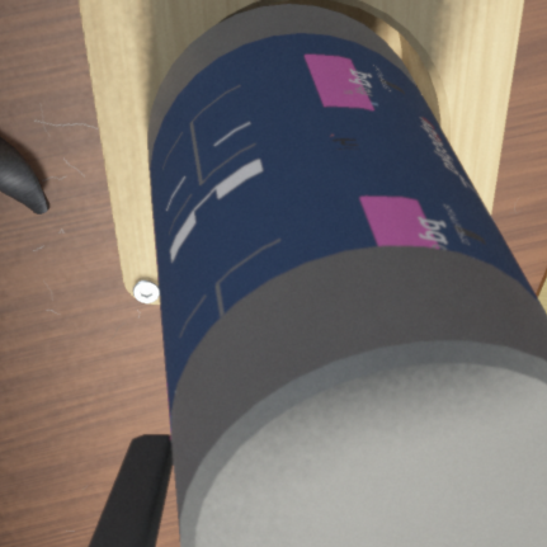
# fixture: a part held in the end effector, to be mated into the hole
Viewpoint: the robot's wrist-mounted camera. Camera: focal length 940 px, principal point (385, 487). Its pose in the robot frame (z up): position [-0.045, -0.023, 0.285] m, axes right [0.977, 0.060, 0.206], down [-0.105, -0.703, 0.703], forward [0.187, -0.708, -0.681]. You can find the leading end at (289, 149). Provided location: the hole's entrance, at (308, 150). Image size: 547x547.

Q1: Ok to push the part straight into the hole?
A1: No. Shift the part 4 mm right and 4 mm away from the camera. Then push it straight in.
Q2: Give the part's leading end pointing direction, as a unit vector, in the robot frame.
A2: [0.00, 0.00, -1.00]
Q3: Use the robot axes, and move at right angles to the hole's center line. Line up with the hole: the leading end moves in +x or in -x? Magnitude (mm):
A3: +x, 5 mm
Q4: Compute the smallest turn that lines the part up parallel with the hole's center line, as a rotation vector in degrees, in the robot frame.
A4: [0, 0, 0]
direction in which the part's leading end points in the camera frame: [-0.21, -0.70, 0.68]
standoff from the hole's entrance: 4 mm
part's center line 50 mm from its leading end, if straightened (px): (323, 262)
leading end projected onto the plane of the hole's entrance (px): (287, 141)
